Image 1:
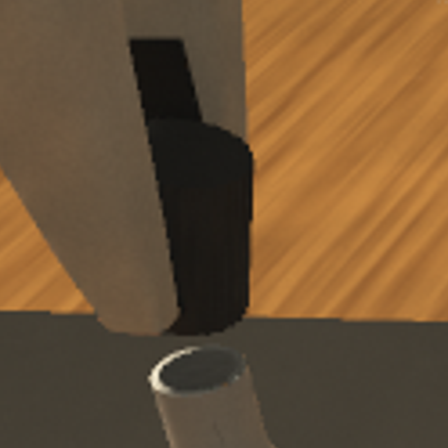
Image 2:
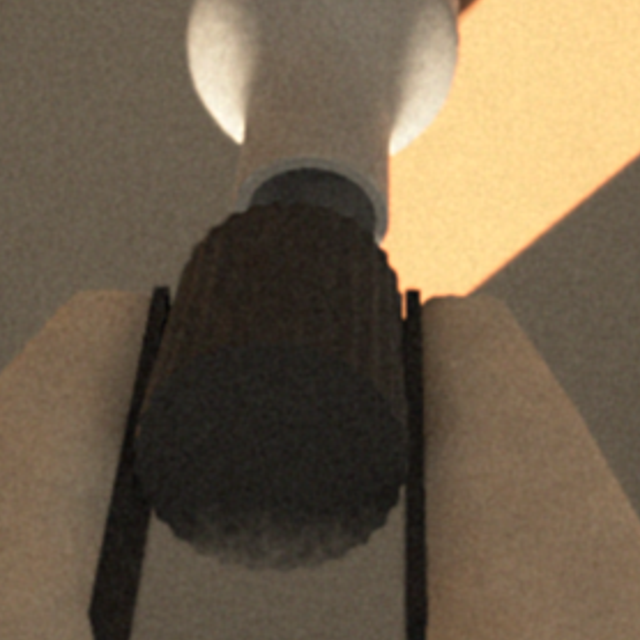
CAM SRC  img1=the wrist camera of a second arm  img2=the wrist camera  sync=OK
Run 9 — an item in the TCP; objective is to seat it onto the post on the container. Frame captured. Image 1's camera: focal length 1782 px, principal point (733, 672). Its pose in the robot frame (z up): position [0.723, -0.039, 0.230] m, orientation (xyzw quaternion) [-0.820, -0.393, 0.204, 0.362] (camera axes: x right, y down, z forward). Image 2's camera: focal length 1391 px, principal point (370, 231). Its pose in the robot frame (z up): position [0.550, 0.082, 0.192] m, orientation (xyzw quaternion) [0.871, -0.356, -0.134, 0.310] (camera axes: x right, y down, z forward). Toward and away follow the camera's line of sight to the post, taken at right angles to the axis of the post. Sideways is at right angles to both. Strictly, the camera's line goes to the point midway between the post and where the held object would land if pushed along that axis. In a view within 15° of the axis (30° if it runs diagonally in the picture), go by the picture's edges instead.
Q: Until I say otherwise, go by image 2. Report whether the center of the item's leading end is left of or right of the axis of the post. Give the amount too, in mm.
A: Left, 1.2 mm

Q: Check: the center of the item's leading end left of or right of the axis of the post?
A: Left

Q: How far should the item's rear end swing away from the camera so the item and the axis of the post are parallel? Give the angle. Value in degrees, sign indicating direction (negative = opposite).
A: +16

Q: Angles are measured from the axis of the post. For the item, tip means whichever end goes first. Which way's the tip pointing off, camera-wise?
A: Away from the camera.

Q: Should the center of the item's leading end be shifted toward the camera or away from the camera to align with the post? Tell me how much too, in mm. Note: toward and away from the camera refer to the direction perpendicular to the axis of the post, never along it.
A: Toward, 0.2 mm
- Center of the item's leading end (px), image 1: (182, 299)
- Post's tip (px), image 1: (198, 369)
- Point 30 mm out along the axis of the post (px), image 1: (144, 178)
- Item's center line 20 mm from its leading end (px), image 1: (183, 174)
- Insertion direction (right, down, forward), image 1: [0.05, 0.75, 0.65]
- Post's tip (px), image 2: (311, 219)
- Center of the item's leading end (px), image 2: (290, 303)
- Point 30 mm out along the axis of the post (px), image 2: (291, 482)
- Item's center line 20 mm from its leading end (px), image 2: (274, 433)
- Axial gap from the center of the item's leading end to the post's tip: 10.9 mm
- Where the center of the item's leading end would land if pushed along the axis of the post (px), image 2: (297, 220)
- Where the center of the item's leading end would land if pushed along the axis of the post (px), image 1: (200, 364)
